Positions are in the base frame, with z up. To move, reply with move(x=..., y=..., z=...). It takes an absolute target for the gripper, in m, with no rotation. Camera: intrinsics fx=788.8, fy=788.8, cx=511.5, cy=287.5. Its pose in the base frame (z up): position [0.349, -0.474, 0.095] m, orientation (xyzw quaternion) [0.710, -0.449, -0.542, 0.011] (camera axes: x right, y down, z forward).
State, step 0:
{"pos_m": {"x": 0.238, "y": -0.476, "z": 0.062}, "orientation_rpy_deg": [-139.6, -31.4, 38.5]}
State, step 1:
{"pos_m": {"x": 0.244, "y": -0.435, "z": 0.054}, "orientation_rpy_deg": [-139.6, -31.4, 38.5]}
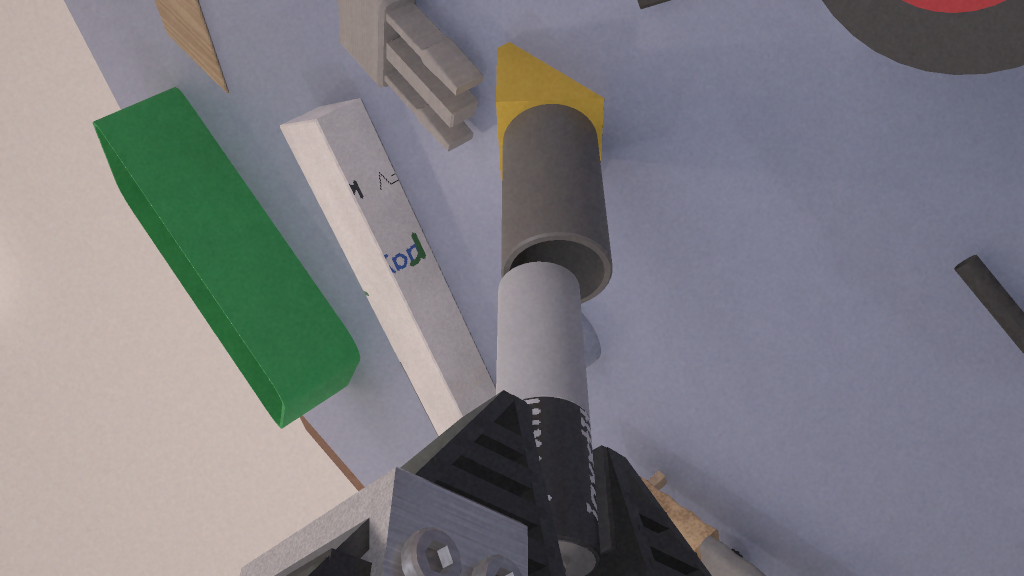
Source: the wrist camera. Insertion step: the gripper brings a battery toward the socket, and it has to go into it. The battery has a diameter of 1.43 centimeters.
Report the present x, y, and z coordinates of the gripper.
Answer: {"x": 0.244, "y": -0.435, "z": 0.054}
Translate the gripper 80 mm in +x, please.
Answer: move(x=0.324, y=-0.435, z=0.054)
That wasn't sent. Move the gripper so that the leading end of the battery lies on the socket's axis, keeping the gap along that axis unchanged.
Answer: move(x=0.247, y=-0.437, z=0.052)
